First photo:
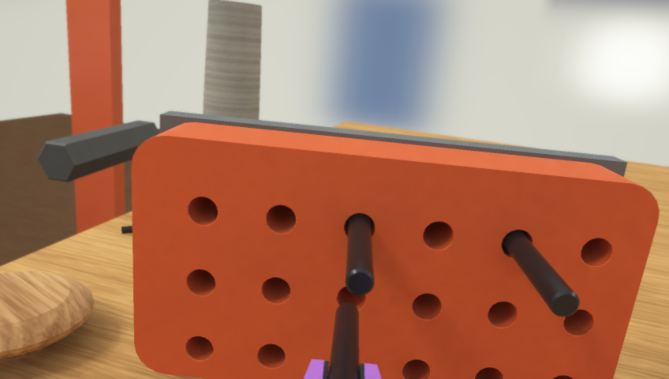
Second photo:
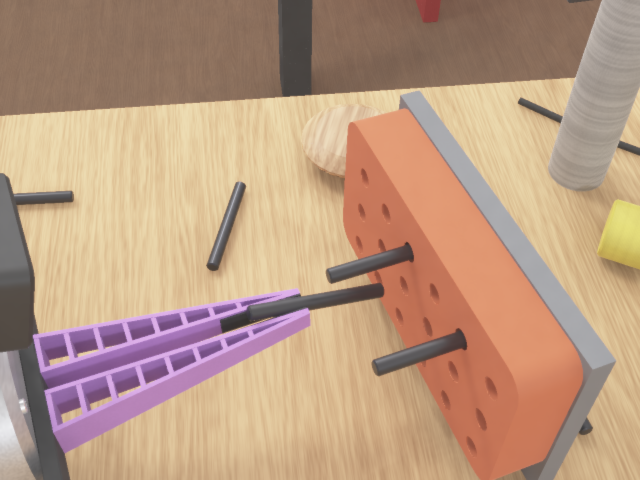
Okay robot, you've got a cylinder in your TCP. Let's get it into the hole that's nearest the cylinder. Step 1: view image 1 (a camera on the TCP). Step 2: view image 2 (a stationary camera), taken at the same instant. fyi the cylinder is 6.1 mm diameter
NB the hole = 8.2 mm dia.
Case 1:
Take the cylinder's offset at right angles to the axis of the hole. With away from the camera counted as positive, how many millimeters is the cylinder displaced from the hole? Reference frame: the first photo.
-0.7 mm
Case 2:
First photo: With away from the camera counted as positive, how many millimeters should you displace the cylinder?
0.7 mm
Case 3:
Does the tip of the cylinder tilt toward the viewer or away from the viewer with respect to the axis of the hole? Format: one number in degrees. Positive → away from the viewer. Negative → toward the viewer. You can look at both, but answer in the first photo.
10
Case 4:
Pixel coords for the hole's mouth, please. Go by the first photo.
(351, 298)
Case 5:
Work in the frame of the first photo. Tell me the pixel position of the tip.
(347, 313)
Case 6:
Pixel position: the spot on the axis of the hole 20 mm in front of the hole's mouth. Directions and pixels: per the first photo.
(350, 337)
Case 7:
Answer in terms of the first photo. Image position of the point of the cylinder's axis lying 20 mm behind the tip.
(345, 342)
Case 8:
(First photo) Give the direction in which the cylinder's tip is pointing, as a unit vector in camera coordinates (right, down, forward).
[0.04, -0.10, 0.99]
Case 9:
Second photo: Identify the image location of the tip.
(381, 289)
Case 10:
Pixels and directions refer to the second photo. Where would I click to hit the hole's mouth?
(403, 286)
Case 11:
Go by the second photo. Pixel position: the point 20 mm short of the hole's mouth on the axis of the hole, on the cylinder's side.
(358, 300)
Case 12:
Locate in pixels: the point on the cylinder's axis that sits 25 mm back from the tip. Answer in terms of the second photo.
(324, 300)
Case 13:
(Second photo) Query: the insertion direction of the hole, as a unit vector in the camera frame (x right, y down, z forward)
[0.93, -0.27, 0.25]
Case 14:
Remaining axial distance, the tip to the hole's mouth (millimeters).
9.5 mm
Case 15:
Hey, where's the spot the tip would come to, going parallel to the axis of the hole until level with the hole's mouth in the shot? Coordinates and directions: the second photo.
(402, 283)
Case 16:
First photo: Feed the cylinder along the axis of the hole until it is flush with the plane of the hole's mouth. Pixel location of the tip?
(347, 296)
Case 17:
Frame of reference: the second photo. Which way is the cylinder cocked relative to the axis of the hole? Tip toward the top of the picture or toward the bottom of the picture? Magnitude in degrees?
6° down
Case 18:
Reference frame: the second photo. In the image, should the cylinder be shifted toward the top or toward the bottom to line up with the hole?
Toward the bottom
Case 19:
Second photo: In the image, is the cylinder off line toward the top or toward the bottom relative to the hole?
Toward the top
